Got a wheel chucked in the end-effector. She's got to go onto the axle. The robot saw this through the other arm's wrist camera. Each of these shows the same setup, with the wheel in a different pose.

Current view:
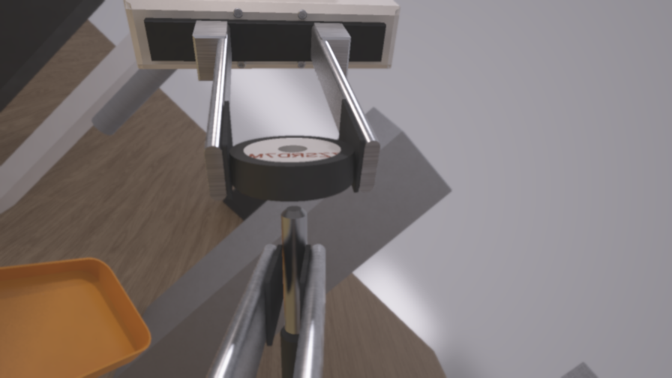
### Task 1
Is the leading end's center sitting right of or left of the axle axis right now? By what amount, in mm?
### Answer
0 mm
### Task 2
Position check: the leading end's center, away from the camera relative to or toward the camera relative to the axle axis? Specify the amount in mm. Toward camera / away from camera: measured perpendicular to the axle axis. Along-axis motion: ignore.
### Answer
0 mm
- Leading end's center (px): [293, 180]
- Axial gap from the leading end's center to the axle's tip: 10 mm

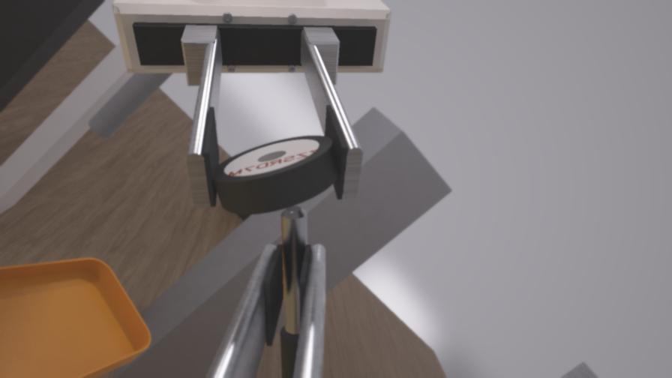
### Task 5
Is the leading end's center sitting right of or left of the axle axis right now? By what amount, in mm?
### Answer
Left, 4 mm
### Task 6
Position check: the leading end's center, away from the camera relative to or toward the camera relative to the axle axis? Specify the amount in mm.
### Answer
Toward, 1 mm
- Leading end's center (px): [281, 187]
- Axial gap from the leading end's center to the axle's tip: 8 mm

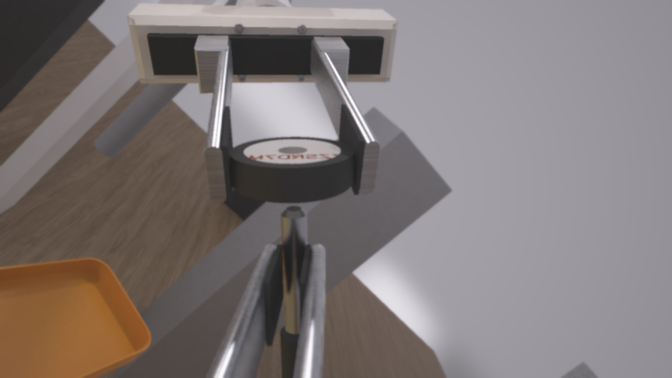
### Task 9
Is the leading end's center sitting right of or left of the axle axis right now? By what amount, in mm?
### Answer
0 mm
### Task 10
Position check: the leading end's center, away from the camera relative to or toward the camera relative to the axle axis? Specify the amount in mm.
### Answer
0 mm
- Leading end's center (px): [293, 182]
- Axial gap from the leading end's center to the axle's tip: 10 mm

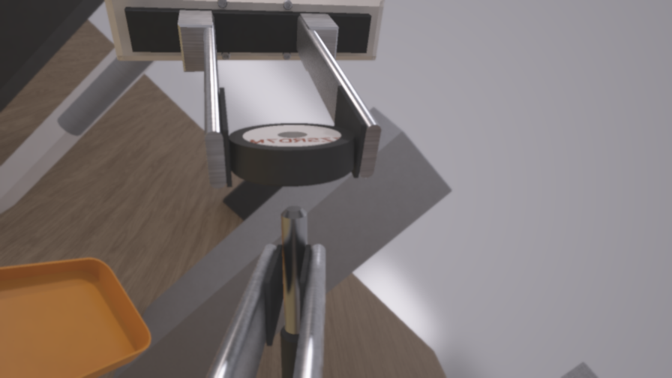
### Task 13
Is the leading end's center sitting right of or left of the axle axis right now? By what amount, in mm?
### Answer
0 mm
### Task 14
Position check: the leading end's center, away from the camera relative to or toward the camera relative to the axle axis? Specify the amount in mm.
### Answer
0 mm
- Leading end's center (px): [293, 167]
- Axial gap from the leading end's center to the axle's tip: 15 mm

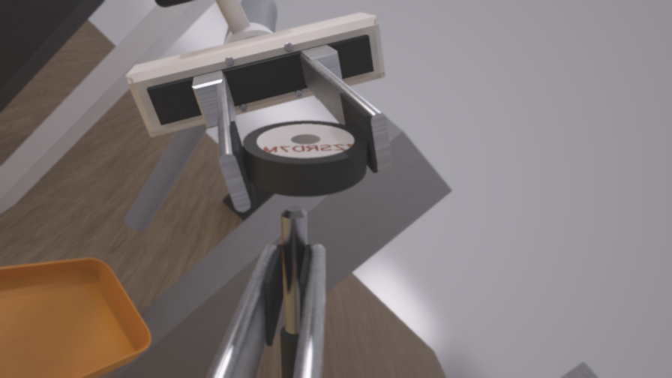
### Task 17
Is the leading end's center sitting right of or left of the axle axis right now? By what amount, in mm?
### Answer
Right, 4 mm
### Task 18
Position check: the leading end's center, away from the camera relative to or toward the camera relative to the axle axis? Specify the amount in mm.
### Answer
Away, 1 mm
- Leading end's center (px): [306, 170]
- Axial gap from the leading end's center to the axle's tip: 13 mm
